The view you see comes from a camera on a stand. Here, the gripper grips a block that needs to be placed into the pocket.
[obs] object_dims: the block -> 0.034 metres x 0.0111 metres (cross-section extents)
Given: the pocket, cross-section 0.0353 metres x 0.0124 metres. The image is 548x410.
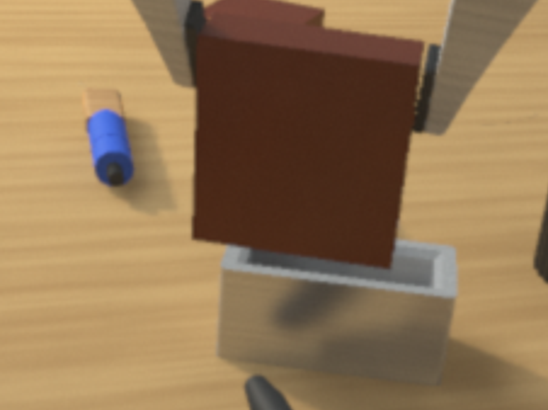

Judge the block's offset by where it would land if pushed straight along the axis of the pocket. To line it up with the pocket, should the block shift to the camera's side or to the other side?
the other side
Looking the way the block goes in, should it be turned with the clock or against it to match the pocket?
Against it
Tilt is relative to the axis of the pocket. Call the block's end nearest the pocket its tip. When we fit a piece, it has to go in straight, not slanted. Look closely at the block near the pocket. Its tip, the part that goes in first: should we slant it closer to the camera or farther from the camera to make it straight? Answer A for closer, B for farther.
A
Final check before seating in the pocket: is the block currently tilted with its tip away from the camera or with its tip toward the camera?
It is tilted with its tip 2° away from the camera.
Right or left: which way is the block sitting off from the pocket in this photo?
left
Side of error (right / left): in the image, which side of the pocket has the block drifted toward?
Left
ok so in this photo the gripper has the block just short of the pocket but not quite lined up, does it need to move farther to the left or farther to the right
farther to the right
